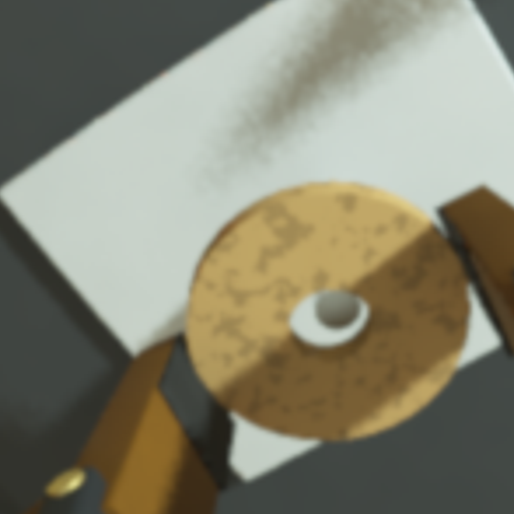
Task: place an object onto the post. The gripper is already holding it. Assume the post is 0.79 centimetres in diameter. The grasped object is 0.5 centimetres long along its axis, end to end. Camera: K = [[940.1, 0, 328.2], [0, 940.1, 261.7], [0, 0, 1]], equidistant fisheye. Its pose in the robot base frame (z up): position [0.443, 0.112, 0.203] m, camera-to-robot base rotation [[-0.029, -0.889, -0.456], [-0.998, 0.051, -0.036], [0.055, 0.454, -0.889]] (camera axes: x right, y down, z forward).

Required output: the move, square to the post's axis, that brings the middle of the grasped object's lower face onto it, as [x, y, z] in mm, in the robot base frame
[-1.2, -1.8, 0.0]
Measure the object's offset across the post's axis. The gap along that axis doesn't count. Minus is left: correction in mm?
1.7 mm
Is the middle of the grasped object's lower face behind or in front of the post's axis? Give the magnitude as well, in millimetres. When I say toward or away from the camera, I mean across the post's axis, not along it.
In front, 1.4 mm
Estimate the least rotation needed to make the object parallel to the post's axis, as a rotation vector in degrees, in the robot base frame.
[-2, 0, 0]
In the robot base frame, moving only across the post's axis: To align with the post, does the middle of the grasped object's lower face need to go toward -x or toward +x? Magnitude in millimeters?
-x, 1.2 mm
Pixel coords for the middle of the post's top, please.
(337, 309)
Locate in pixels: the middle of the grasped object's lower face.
(327, 310)
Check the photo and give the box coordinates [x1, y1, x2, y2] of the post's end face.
[314, 288, 361, 330]
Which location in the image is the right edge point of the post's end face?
(361, 307)
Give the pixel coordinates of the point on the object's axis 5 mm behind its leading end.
(330, 325)
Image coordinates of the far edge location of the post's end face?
(340, 330)
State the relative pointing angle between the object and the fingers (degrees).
13°
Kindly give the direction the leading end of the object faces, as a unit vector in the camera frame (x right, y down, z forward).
[-0.09, -0.45, 0.89]
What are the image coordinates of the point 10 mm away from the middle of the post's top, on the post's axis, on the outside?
(341, 341)
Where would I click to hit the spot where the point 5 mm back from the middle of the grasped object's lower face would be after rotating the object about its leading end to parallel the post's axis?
(329, 325)
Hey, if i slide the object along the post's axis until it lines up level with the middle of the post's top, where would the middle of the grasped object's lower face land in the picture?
(326, 303)
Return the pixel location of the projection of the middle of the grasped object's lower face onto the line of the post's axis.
(338, 316)
